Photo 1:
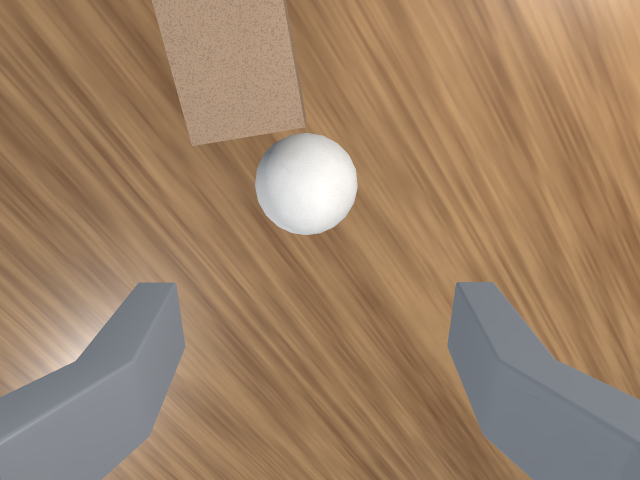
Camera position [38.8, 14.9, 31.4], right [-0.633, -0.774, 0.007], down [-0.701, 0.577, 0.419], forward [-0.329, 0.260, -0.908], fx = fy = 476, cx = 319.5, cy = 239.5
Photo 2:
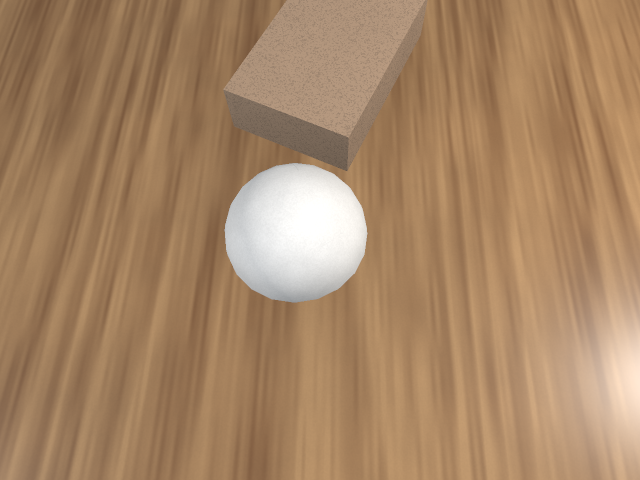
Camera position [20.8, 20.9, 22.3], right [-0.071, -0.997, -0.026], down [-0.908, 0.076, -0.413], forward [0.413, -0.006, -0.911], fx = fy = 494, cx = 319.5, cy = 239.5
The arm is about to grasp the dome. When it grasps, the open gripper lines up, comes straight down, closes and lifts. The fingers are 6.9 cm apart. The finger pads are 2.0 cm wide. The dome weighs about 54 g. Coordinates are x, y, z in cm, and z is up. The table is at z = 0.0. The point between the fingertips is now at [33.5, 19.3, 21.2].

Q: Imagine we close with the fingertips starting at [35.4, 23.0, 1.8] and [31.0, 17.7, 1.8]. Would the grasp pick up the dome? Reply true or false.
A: false
